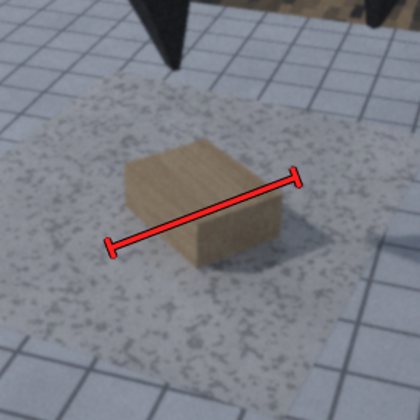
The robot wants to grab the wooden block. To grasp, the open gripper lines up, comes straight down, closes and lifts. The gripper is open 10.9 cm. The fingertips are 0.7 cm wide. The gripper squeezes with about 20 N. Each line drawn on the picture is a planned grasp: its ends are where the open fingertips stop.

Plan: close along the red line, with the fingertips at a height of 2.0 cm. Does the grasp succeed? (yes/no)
yes
